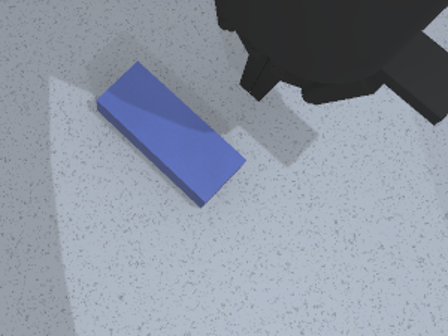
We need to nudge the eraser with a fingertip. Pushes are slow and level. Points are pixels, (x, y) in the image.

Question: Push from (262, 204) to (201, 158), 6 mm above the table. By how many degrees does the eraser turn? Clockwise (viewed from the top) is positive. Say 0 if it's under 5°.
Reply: 0
